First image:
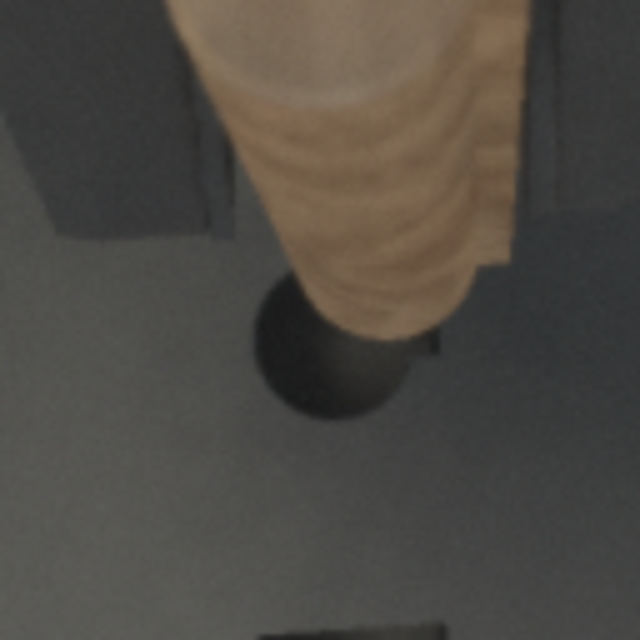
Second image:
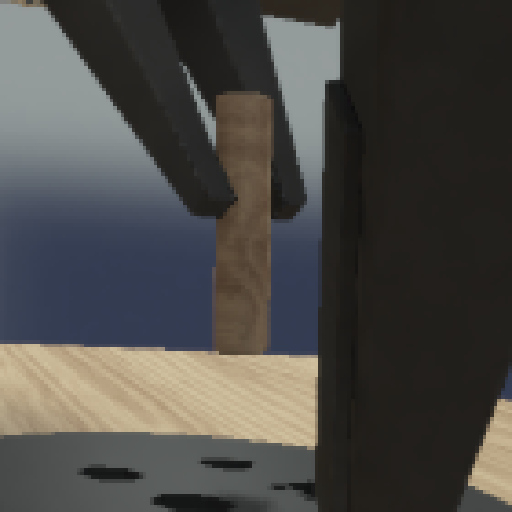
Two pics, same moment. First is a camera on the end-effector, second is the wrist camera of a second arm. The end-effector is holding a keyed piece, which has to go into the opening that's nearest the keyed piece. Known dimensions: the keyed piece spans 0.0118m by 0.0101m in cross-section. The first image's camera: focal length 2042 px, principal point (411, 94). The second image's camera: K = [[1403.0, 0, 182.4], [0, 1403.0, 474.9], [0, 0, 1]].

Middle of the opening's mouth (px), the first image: (333, 339)
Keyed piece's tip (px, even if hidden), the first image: (387, 249)
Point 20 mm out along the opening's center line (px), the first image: (325, 308)
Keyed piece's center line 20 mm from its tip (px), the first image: (367, 166)
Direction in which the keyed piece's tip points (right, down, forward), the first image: [0.03, 0.26, 0.96]
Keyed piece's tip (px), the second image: (239, 352)
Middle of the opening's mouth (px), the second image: (226, 463)
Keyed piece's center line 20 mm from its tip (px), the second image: (240, 251)
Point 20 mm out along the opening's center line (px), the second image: (234, 364)
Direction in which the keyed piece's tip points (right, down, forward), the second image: [0.00, 0.98, 0.18]
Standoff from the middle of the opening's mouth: 21.8 mm
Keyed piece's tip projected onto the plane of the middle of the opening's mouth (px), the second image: (230, 459)
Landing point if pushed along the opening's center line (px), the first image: (386, 291)
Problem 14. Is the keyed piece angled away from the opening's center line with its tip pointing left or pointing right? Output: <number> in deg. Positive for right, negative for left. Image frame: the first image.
3
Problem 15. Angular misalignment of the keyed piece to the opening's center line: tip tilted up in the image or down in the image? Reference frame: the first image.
Down
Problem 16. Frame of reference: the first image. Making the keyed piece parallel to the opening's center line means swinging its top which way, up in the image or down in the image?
Down
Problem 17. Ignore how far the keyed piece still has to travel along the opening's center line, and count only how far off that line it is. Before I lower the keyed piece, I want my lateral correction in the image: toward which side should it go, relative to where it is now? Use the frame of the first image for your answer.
The left.
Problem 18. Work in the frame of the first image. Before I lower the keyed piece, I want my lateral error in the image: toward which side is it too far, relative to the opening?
The right.
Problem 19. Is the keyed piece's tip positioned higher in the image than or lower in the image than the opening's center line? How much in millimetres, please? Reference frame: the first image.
3.1 mm higher
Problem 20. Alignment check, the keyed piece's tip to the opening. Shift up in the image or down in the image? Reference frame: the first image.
Down
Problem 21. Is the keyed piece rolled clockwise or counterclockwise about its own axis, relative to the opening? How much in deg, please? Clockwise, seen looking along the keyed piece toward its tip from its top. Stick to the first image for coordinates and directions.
0°
